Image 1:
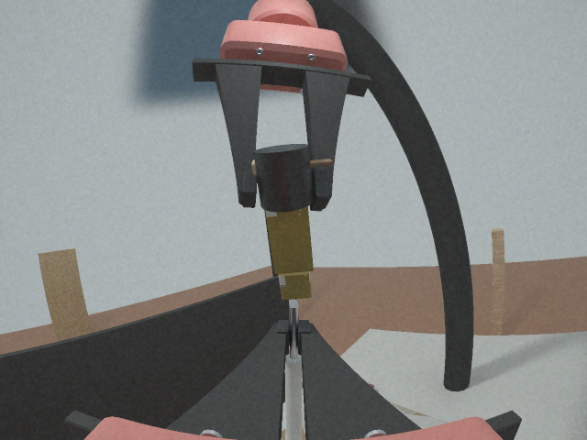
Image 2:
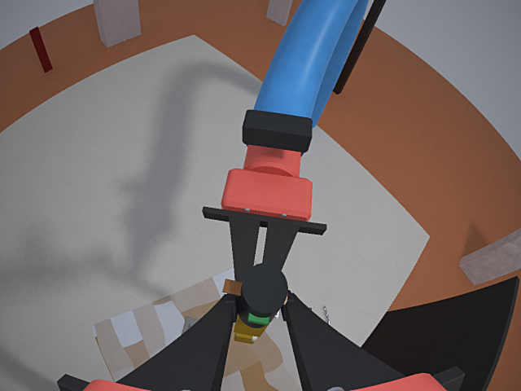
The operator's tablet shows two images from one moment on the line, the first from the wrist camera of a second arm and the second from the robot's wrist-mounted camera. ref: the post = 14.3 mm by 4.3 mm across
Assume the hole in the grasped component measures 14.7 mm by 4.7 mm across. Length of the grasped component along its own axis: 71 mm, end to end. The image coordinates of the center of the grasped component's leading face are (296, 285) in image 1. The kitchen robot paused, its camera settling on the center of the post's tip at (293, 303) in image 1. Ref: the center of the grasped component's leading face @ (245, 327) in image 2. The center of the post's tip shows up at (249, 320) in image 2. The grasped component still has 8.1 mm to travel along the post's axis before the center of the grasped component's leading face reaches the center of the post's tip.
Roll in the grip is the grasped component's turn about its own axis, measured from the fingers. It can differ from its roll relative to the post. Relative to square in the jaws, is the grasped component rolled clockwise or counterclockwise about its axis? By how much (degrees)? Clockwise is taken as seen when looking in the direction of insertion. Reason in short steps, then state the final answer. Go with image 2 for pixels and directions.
Across its leading end, its midline runs from (236, 325) to (255, 329)
Square in the fingers, that would run from (236, 327) to (255, 328)
So it's rolled about 8° clockwise
So: 8° clockwise
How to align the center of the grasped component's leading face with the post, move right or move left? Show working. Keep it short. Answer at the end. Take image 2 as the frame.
Leading end at (245, 327), post at (249, 320)
Gap along the axis ≈ 8.1 mm
Pushed straight on, it lands at (246, 327)
Its miss has a component of 3.3 px left
Scale that way ≈ 1.27 px/mm
Offset = 3.3 / 1.27 = 2.6 mm
So: Right
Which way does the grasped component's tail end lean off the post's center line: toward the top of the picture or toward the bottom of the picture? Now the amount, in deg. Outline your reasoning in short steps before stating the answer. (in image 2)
Leading end at (245, 327)
50 mm back along its center line: (258, 302)
If it were straight, that would be at (245, 327)
The difference has a component of 25.0 px toward the top of the picture
At about 1.65 px/mm, that's 25.0 / 1.65 = 15.2 mm
Its tail end leans asin(15.2 / 50) = 18° that way, so its leading end points toward the bottom of the picture
So: 18° up
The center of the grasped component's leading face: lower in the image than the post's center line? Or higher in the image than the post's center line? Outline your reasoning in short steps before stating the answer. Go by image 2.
Leading end at (245, 327), post at (249, 320)
Gap along the axis ≈ 8.1 mm
Pushed straight on, it lands at (246, 327)
Its miss has a component of 7.0 px toward the bottom of the picture
Scale that way ≈ 1.21 px/mm
Offset = 7.0 / 1.21 = 5.8 mm
So: Lower
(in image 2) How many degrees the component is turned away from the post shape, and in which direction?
4° clockwise
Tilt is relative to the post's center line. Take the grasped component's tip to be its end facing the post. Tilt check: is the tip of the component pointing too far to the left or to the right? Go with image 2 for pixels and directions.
left
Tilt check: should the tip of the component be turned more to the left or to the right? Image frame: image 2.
right
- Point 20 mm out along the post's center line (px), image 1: (293, 265)
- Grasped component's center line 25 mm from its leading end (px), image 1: (291, 243)
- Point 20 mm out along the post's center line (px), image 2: (249, 320)
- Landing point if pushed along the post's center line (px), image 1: (296, 300)
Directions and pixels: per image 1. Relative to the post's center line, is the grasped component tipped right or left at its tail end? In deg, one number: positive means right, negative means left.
-6
